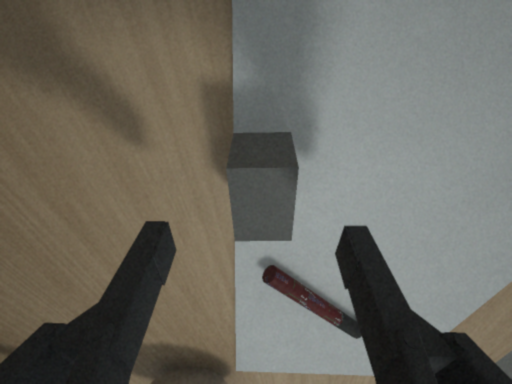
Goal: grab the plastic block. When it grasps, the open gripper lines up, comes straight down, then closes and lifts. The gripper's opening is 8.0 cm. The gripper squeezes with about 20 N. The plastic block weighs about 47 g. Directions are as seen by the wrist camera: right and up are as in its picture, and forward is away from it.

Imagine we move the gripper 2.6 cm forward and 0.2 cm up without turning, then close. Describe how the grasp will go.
It's held firmly, and lifts cleanly.

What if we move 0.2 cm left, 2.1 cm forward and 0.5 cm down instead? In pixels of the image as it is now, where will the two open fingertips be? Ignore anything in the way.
[182, 237] and [323, 241]

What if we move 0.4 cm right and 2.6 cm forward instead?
[195, 228] and [331, 231]

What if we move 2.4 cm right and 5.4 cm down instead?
[221, 349] and [388, 353]

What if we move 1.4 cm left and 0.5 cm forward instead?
[147, 234] and [307, 238]

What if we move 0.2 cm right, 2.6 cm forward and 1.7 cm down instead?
[190, 256] and [326, 259]
